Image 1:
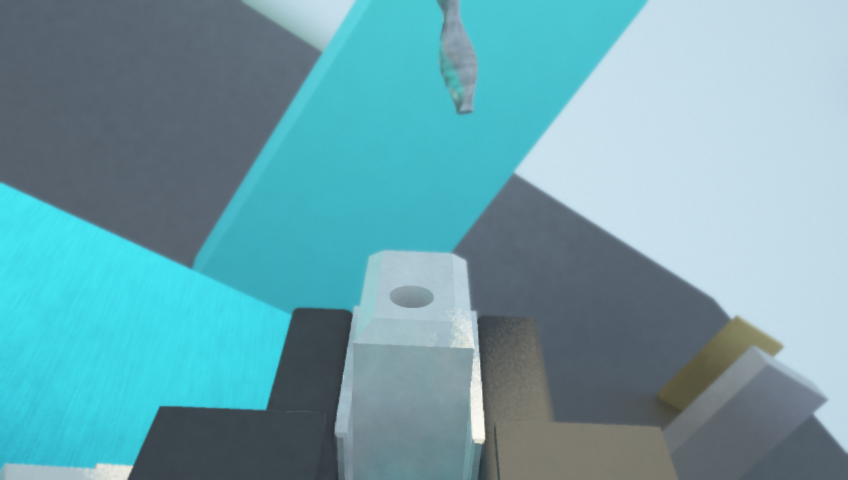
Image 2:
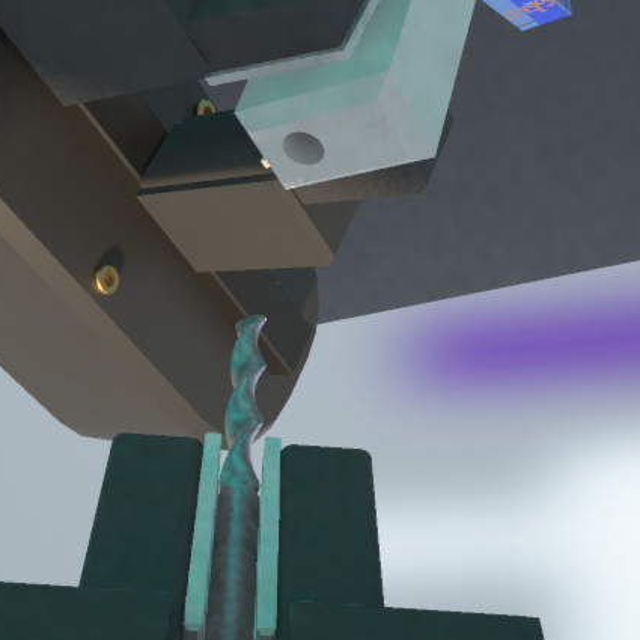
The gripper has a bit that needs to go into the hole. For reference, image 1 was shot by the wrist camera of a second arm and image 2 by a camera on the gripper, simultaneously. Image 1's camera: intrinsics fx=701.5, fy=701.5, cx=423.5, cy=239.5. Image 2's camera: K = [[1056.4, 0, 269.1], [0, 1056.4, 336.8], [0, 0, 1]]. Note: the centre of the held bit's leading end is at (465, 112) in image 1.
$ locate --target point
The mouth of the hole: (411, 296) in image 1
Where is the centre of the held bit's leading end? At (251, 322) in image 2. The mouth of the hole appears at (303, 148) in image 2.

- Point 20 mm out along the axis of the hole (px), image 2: (260, 266)
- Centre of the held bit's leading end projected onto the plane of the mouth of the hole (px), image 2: (302, 180)
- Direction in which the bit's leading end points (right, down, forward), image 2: [0.02, -0.55, 0.83]
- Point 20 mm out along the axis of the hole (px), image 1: (418, 139)
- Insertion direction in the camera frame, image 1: [-0.04, 0.90, 0.43]

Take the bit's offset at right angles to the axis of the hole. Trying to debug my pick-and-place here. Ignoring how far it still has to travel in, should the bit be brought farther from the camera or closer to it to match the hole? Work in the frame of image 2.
Closer

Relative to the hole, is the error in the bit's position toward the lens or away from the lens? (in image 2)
Away from the lens
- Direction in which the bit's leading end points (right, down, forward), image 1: [0.14, 0.99, 0.06]
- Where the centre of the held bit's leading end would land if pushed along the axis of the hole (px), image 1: (451, 309)
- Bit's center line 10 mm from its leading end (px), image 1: (451, 16)

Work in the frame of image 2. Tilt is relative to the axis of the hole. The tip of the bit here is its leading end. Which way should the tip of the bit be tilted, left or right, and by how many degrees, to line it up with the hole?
Right, 8 degrees

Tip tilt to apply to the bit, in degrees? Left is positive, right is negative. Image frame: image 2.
-8°
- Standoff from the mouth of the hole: 24.0 mm
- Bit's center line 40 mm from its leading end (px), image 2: (233, 576)

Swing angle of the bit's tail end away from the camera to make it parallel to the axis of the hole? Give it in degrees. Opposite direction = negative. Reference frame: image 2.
23

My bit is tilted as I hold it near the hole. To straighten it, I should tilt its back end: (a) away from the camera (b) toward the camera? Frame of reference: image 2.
a

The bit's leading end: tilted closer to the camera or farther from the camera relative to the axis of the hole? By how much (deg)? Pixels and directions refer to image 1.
Closer, 22°

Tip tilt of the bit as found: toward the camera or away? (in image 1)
As found, the tip is tilted 22° toward the camera.
